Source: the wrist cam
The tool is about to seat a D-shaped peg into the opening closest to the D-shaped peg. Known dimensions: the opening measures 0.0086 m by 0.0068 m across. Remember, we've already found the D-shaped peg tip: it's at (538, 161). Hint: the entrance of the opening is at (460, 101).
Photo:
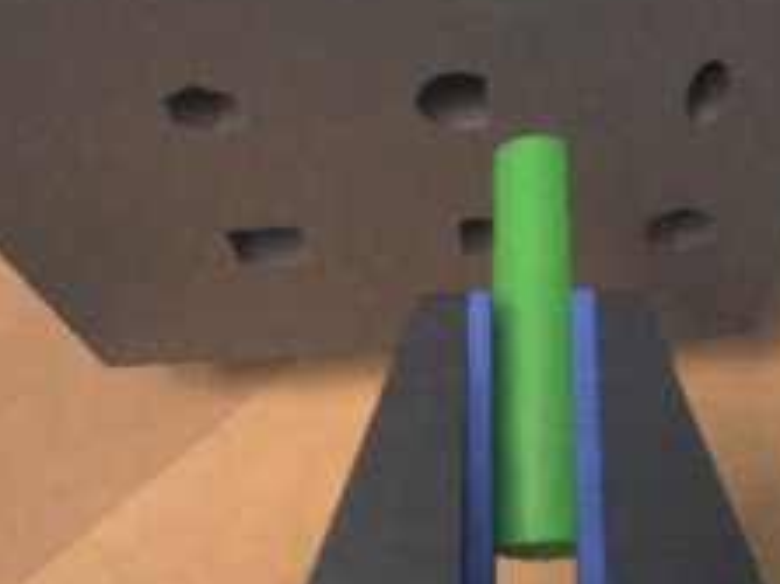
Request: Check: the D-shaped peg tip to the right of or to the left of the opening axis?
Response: Right
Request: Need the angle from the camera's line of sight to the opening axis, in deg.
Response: 51
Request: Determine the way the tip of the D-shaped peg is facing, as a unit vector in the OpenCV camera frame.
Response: [-0.04, -0.90, 0.42]
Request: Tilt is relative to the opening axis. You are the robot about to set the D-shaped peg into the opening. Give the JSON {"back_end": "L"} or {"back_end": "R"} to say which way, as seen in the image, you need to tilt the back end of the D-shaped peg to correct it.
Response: {"back_end": "R"}
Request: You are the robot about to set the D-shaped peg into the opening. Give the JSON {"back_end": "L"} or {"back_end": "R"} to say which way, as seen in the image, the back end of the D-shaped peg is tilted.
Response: {"back_end": "L"}
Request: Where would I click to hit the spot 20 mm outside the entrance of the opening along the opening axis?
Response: (462, 285)
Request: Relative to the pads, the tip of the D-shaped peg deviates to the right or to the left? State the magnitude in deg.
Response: 0 degrees
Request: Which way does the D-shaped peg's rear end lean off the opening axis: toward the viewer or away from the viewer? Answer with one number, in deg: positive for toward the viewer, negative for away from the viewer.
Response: -4
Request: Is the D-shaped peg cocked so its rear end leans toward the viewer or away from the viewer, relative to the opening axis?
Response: Away
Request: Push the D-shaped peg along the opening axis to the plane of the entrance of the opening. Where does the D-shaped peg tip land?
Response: (535, 97)
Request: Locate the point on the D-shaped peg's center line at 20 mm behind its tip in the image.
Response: (542, 364)
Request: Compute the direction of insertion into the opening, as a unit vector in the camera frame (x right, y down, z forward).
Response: [-0.08, -0.87, 0.48]
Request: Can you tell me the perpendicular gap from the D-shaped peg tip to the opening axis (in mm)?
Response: 7.1
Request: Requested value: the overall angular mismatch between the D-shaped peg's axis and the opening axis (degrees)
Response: 4
